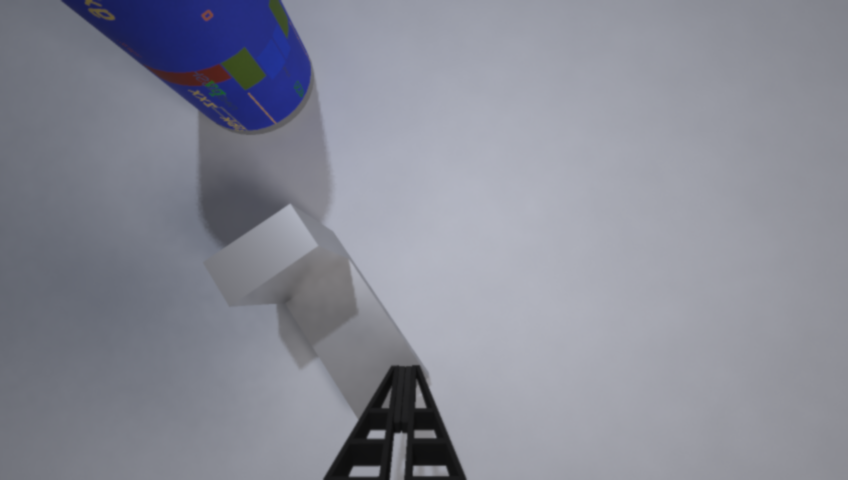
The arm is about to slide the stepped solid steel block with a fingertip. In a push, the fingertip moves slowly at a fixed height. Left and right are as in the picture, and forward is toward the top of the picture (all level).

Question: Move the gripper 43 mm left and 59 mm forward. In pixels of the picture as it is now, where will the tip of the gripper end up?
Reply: (306, 223)

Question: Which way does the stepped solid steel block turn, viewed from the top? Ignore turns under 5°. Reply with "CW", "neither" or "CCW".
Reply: CCW
